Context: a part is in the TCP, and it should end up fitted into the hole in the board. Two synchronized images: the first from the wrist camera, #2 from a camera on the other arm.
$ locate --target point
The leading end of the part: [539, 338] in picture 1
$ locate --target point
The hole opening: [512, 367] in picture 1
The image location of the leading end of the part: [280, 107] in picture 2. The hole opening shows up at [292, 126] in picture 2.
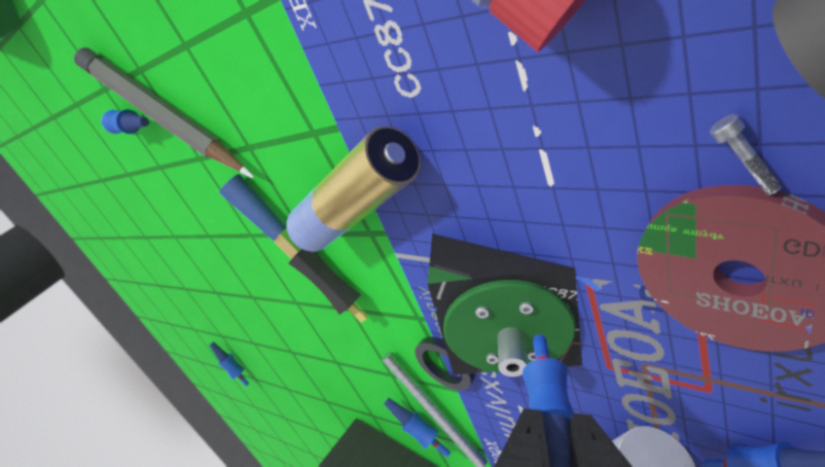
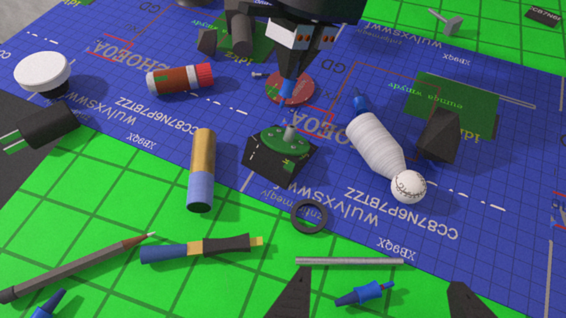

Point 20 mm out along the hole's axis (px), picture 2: [300, 103]
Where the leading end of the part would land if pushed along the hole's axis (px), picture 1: [537, 322]
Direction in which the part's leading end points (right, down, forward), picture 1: [0.05, -0.63, 0.77]

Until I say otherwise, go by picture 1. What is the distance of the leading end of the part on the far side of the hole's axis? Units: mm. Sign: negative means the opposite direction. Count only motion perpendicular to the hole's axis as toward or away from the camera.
-18.4
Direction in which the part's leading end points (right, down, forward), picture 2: [-0.32, 0.83, 0.46]

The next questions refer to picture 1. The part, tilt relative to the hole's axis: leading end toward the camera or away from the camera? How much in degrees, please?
1° toward

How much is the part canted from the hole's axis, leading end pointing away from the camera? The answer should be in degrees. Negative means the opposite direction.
-1
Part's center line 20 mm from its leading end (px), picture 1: [549, 403]
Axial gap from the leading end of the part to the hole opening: 5.5 mm
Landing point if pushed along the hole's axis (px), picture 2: [278, 114]
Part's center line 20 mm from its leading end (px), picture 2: [288, 84]

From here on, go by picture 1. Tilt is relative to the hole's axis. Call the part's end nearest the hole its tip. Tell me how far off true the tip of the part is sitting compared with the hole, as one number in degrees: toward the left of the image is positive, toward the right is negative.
2°
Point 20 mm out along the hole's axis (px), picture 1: [516, 427]

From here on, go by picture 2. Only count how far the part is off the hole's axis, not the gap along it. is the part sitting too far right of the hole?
no

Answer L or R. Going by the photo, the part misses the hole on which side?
L

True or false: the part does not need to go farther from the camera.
True

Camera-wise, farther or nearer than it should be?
Farther
